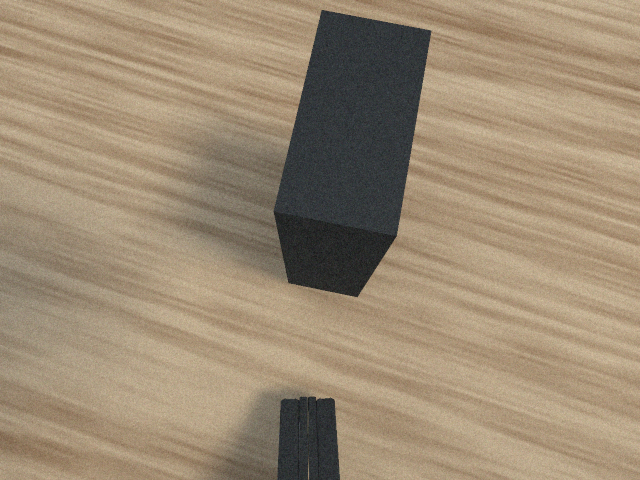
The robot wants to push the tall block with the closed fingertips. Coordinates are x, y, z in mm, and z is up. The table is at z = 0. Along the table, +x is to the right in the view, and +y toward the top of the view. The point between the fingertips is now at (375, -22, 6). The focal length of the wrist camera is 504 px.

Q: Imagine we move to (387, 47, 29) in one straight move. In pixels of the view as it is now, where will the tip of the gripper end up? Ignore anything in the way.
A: (357, 125)

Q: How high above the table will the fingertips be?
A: 29 mm

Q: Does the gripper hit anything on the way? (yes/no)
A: yes
